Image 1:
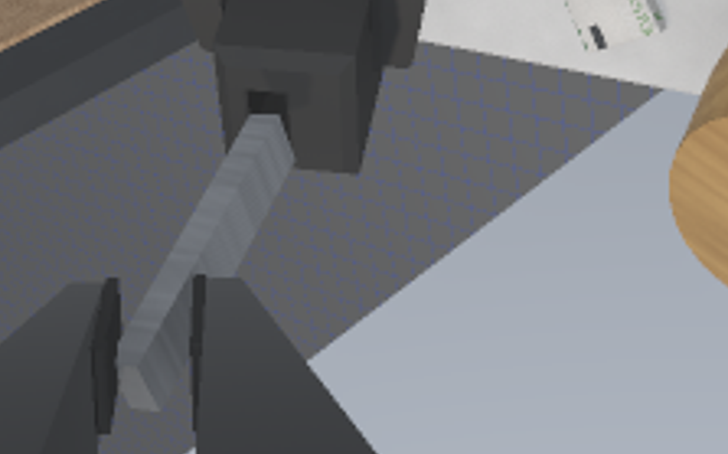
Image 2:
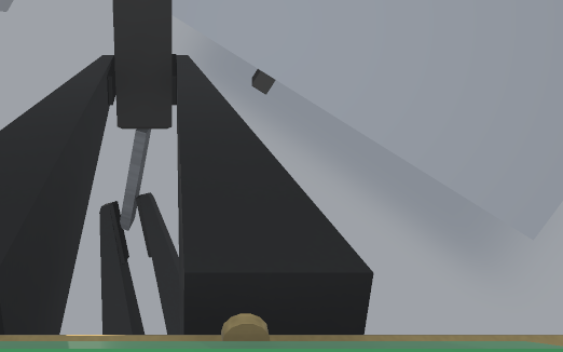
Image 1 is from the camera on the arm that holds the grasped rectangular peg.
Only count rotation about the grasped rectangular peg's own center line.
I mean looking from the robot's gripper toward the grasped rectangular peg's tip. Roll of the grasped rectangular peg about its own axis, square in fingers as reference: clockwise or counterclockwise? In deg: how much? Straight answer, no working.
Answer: counterclockwise, 17 deg

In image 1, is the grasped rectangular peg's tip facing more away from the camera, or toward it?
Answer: away
